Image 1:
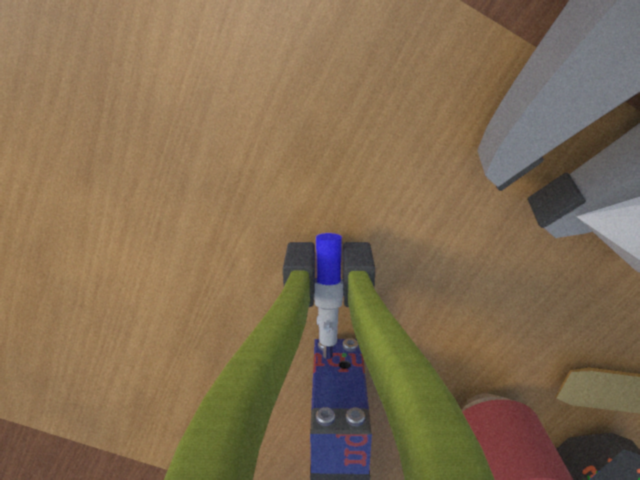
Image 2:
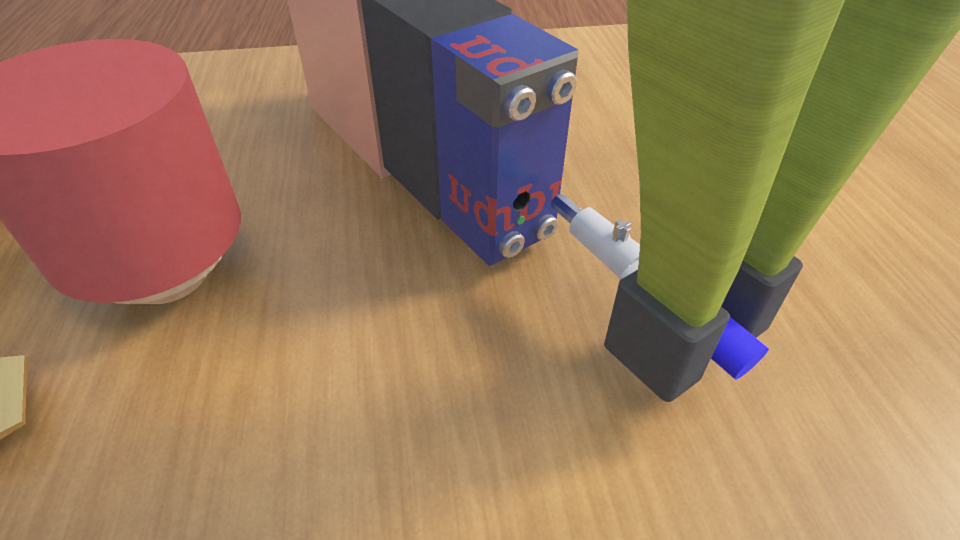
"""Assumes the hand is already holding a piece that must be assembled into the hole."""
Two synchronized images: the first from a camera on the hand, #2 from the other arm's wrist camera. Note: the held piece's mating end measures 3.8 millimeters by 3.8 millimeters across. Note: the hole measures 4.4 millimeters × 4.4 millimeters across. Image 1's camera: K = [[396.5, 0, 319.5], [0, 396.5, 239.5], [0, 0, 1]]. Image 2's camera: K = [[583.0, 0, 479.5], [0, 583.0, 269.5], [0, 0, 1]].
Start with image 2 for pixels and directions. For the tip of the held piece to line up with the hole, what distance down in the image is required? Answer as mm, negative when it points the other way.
4.9

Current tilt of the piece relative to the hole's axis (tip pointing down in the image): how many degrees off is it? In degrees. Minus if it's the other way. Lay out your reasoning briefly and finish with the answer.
Tip at (556,200)
50 mm back along its center line: (744,357)
If it were straight, that would be at (749,350)
The difference has a component of 8.2 px down in the image
At about 5.92 px/mm, that's 8.2 / 5.92 = 1.4 mm
Its rear end leans asin(1.4 / 50) = 2° that way, so its tip points up in the image
Final answer: -2

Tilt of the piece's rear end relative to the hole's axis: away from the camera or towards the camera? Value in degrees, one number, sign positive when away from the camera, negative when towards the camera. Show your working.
If it were straight, the piece would be seen about 57° from end-on
It's seen about 58° from end-on
Its rear end leans 58 - 57 = 1° away from the camera, so its tip points towards the camera
Final answer: 1

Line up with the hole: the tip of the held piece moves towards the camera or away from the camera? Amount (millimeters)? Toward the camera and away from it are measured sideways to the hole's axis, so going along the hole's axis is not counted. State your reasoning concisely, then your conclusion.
Image 2: tip at (556,200), hole at (521,201)
Image 1: tip at (328,356), hole at (344,364)
Let g be the gap along the axis, d the offset away from image 2's camera, and s the offset downward in image 2
s ≈ -4.9 mm
In image 2 it looks 5.7 mm out along the axis: 0.81 g + 0.58 d + 0.01 s = 5.7
In image 1 it looks -6.5 mm across the axis (right is positive): -0.69 d + 0.72 s = -6.5
Solving: g = 4.0 mm, d = 4.3 mm
Final answer: towards, 4.3 mm

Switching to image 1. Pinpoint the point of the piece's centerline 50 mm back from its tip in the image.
(328,240)

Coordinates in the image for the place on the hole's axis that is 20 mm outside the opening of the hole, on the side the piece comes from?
(345,324)

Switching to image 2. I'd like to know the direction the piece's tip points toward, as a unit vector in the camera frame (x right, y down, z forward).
[-0.58, -0.61, 0.54]

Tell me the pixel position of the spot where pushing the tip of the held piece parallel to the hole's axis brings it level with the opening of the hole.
(544,190)

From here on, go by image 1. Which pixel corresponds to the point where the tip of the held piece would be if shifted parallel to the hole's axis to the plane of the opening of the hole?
(328,364)

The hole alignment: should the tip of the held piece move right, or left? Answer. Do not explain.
right

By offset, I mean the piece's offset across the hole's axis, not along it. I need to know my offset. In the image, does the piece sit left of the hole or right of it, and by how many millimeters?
Left of it, 6.5 mm
